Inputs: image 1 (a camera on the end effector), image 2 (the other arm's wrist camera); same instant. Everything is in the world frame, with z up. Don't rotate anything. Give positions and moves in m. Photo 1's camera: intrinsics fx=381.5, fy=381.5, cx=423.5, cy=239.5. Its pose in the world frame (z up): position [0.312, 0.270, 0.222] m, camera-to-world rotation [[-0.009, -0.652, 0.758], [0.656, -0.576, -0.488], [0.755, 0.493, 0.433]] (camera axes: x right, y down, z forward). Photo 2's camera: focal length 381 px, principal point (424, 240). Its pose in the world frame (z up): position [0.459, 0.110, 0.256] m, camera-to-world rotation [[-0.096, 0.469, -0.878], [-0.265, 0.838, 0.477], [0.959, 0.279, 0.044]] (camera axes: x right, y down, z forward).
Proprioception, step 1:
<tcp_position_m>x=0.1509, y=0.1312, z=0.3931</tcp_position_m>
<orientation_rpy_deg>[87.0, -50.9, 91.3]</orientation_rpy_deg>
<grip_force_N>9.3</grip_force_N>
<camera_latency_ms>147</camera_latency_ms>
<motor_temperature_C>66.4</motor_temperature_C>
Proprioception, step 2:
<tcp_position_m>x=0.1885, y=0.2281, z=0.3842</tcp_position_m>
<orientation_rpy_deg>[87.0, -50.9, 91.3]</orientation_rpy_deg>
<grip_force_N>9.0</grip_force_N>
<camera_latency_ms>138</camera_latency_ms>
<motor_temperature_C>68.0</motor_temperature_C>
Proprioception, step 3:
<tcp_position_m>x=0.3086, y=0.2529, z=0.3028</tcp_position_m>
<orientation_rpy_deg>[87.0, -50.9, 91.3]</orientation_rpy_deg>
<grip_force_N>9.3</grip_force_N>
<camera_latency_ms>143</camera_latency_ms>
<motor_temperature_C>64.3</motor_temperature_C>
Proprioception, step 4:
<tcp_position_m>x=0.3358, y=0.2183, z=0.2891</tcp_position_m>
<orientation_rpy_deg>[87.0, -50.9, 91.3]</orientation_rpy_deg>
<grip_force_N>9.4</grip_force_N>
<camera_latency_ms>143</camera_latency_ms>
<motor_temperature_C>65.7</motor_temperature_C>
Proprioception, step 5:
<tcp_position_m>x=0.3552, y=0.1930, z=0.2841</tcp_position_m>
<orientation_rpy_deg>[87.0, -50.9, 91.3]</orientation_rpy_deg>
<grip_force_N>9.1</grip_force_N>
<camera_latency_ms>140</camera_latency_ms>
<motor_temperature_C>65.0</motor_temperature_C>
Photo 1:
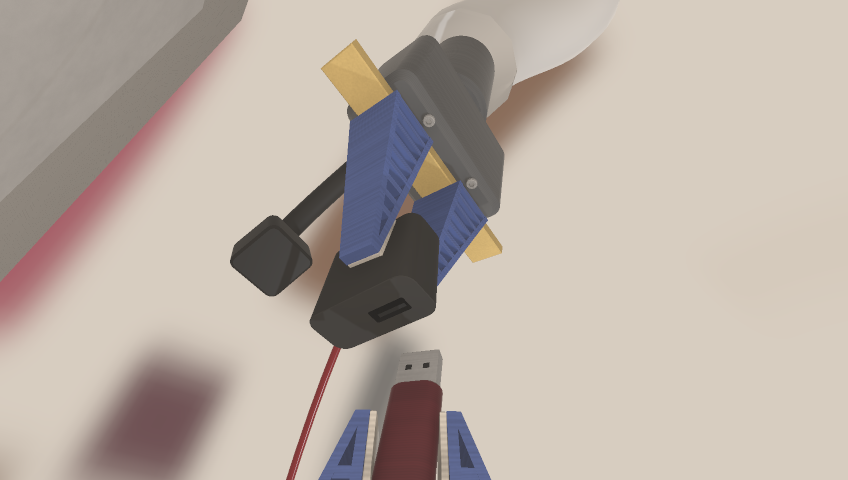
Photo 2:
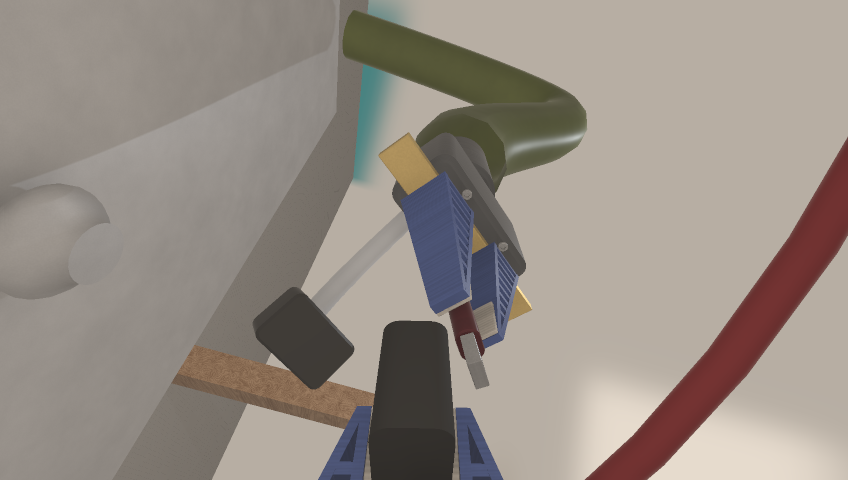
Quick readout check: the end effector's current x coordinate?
0.3552
